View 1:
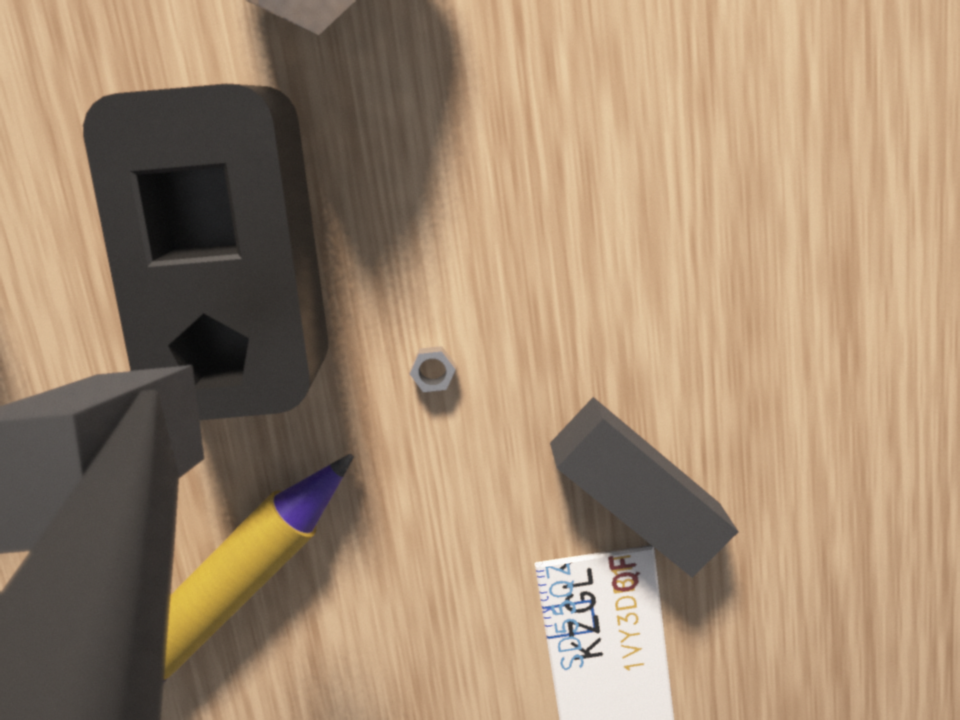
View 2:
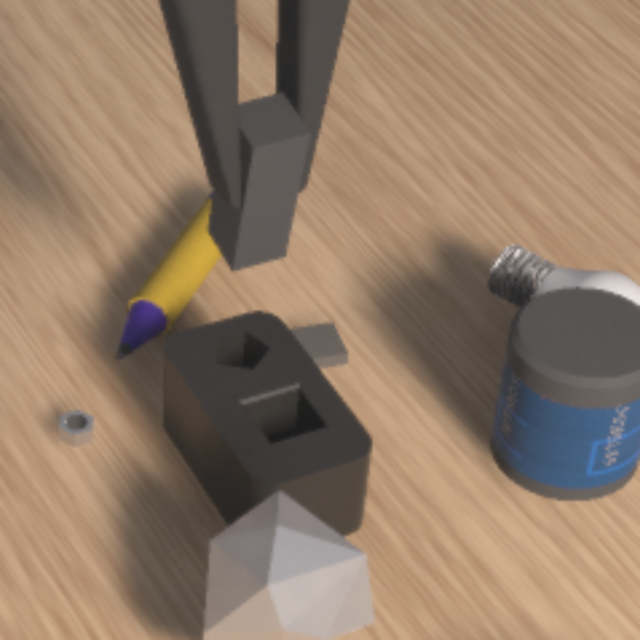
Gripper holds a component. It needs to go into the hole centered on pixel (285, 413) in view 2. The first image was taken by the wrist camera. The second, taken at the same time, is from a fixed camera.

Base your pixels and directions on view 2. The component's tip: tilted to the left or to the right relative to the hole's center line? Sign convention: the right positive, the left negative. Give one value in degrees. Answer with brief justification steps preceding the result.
Tip at (246, 244)
30 mm back along its center line: (260, 162)
If it were straight, that would be at (251, 151)
The difference has a component of 9.8 px to the right
At about 3.85 px/mm, that's 9.8 / 3.85 = 2.5 mm
Its back end leans asin(2.5 / 30) = 5° that way, so its tip points to the left
Answer: -5

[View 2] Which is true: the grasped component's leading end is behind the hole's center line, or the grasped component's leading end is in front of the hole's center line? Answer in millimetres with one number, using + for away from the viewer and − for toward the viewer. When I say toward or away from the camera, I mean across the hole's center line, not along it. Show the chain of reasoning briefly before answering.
View 2: tip at (246, 244), hole at (285, 413)
View 1: tip at (151, 416), hole at (186, 215)
Let g be the gap along the axis, d the offset away from view 2's camera, and s the offset to the right in view 2
s ≈ -13.8 mm
In view 2 it looks 44.8 mm out along the axis: 0.74 g + 0.67 d + 0.01 s = 44.8
In view 1 it looks 27.8 mm across the axis (down is positive): 0.69 d - 0.72 s = 27.8
Solving: g = 37.3 mm, d = 25.9 mm
Answer: 25.9

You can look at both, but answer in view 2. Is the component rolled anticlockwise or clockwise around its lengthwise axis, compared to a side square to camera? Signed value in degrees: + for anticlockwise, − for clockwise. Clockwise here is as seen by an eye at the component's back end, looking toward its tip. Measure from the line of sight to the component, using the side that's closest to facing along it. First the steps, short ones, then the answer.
Across its tip, its midline runs from (219, 251) to (272, 236)
Square to the camera, that would run from (216, 239) to (275, 248)
So it's rolled about 33° anticlockwise
Answer: 33

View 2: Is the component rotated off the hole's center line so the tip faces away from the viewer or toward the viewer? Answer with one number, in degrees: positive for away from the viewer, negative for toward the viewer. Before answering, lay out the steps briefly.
Tip at (246, 244)
30 mm back along its center line: (260, 162)
If it were straight, that would be at (251, 151)
The difference has a component of 9.1 px toward the viewer
At about 2.27 px/mm, that's 9.1 / 2.27 = 4.0 mm
Its back end leans asin(4.0 / 30) = 8° that way, so its tip points away from the viewer
Answer: 8

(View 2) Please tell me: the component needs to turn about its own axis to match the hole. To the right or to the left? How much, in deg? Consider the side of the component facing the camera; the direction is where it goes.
0°
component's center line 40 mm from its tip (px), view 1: (35, 476)
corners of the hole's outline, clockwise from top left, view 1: (134, 175), (222, 167), (236, 254), (151, 262)
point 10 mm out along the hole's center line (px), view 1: (171, 222)
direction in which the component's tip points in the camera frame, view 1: [0.00, -0.12, 0.99]
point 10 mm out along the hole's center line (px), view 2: (287, 385)
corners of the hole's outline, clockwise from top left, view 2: (243, 402), (299, 385), (328, 424), (271, 441)
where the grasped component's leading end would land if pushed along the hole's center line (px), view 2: (240, 349)
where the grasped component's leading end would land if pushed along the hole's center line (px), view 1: (209, 356)

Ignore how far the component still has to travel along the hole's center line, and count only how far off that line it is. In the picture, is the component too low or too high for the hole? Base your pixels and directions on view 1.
It's too low in the picture.

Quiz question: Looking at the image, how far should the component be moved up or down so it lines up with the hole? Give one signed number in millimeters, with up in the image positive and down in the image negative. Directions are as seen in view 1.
+29.2 mm

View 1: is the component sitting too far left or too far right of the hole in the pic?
too far right

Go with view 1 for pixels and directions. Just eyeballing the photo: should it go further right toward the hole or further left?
It should go further left.
